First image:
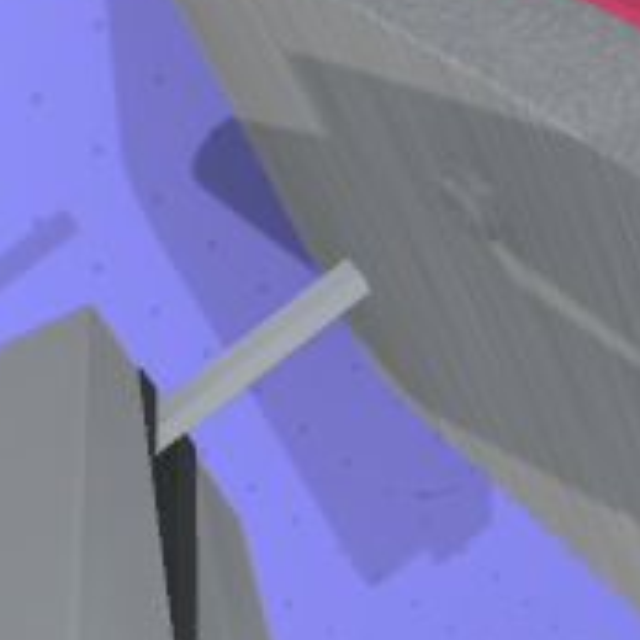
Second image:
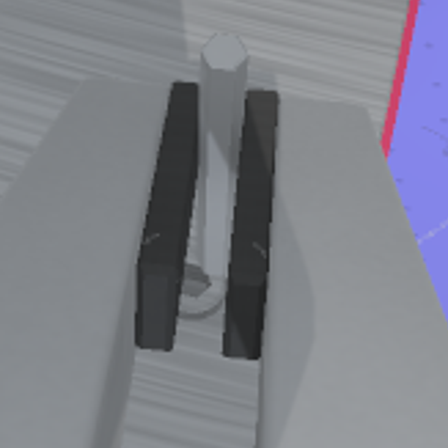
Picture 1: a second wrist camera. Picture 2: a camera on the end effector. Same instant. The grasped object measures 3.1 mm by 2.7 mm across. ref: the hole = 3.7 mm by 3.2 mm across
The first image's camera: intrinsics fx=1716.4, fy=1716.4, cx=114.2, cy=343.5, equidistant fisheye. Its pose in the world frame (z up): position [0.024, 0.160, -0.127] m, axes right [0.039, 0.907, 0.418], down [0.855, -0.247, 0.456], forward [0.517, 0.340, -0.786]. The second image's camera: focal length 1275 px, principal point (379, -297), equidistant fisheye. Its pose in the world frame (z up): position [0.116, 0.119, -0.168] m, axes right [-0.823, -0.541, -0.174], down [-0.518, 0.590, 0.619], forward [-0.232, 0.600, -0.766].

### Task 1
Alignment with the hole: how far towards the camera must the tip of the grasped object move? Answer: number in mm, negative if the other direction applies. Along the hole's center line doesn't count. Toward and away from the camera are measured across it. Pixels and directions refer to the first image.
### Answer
-3
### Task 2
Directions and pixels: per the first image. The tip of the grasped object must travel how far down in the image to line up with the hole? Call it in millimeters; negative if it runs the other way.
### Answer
+1
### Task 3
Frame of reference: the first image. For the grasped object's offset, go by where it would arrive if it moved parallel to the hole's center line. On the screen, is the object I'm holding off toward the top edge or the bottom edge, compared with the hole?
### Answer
top
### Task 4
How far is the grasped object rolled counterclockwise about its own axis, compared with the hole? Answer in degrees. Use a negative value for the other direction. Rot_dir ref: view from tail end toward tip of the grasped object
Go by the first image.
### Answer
+9
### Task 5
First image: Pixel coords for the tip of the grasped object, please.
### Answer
(358, 274)
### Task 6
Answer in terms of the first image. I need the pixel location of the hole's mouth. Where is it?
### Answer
(457, 213)
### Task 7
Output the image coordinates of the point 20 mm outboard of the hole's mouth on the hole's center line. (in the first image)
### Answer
(231, 386)
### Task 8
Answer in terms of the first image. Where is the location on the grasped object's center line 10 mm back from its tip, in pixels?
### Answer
(240, 364)
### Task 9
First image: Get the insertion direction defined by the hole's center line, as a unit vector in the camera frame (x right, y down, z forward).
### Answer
[0.80, -0.60, 0.08]
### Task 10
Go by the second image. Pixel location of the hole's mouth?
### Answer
(191, 280)
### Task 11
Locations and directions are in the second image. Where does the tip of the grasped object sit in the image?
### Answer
(214, 261)
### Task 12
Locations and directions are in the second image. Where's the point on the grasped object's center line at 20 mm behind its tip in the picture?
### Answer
(219, 148)
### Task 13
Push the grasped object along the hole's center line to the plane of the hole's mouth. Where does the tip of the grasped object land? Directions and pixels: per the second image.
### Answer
(213, 300)
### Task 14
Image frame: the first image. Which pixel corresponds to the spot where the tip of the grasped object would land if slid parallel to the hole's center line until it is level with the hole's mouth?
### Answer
(458, 197)
